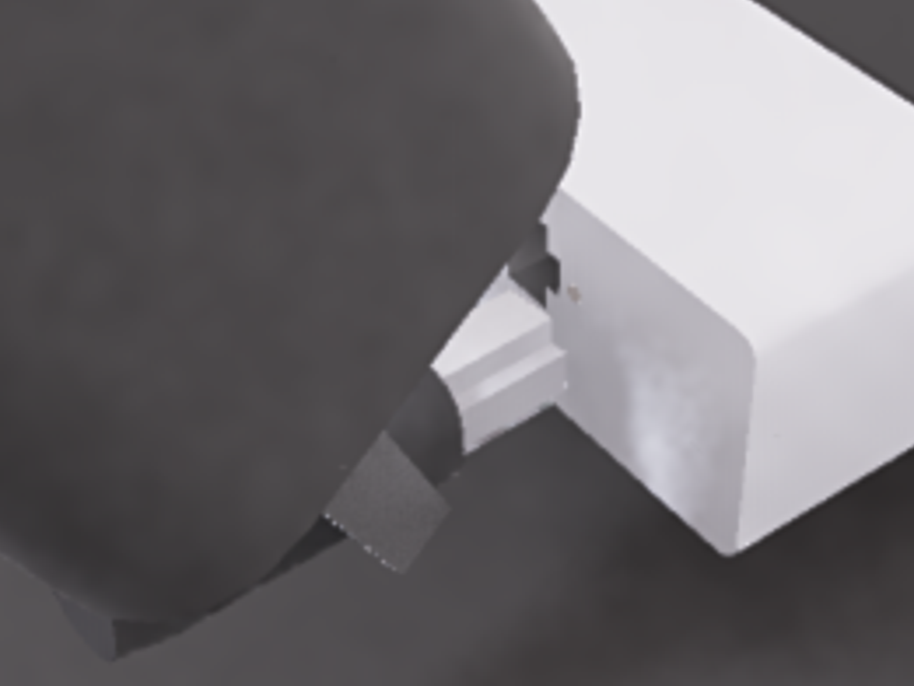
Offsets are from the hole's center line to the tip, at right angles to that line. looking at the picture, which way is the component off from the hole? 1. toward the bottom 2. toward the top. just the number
1

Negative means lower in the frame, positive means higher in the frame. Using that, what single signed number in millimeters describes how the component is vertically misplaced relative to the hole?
-9 mm

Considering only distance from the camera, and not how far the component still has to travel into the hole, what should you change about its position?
Move it farther from the camera

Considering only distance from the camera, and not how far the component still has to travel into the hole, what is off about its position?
It is too close to the camera

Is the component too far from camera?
No
